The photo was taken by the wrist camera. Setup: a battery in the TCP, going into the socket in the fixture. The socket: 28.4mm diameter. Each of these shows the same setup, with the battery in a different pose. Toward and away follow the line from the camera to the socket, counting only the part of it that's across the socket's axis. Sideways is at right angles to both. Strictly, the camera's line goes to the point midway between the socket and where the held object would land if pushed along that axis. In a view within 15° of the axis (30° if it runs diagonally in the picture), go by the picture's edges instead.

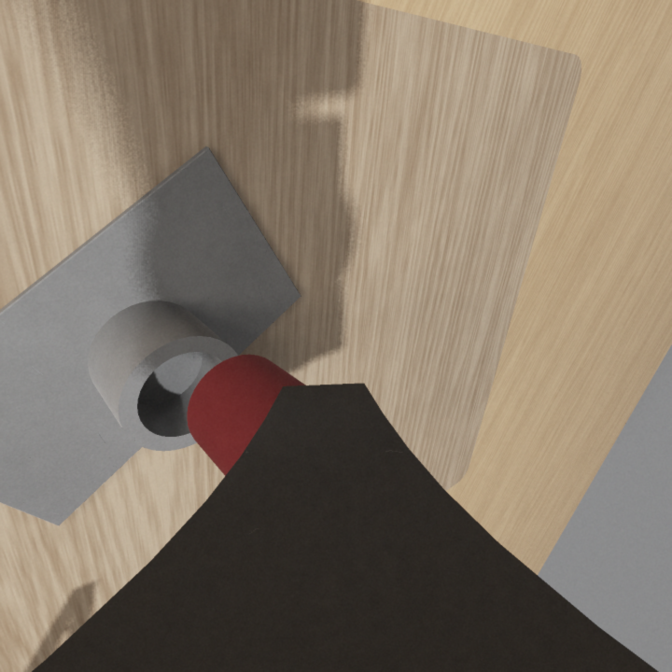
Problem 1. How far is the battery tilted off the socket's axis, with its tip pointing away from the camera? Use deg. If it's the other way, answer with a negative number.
6
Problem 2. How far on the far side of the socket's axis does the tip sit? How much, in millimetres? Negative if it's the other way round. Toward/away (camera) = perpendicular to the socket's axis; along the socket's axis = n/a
-11.4
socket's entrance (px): [186, 395]
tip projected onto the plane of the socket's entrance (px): [187, 353]

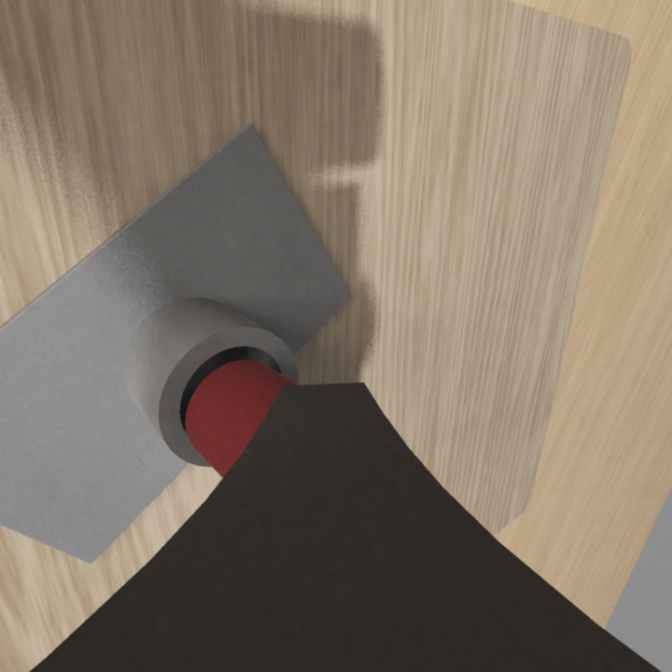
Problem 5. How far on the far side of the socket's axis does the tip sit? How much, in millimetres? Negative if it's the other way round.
-1.1
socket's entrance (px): [235, 399]
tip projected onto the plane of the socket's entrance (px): [227, 401]
